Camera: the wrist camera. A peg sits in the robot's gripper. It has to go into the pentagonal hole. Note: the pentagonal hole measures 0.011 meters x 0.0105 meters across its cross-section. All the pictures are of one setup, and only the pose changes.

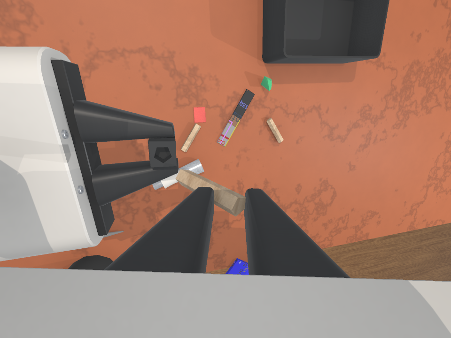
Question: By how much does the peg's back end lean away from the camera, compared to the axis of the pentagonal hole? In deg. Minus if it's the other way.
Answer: 1
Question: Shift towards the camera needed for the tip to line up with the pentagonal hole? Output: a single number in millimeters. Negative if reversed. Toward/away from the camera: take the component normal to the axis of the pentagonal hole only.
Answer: 6.3

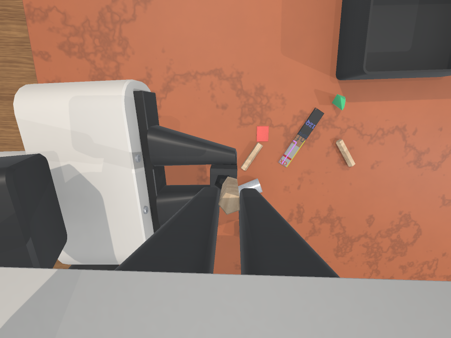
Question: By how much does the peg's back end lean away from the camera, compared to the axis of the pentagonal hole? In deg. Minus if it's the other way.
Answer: -9
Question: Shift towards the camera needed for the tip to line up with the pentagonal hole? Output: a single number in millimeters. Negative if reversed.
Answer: -0.4

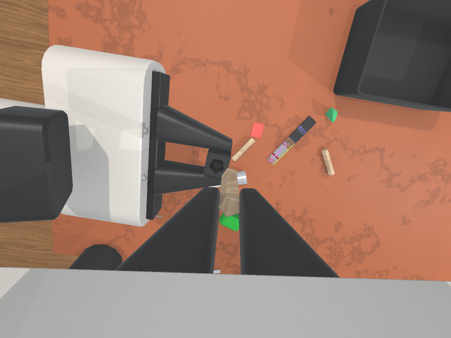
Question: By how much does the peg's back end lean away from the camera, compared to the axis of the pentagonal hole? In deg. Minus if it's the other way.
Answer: -2
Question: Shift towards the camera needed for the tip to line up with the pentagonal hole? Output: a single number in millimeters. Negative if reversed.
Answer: -3.3

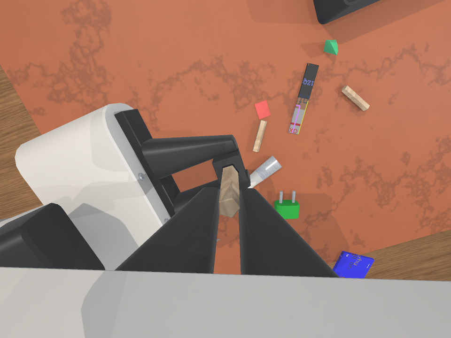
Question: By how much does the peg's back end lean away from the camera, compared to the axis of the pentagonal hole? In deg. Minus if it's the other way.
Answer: 0
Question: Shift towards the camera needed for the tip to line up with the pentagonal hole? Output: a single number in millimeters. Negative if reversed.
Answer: 0.0
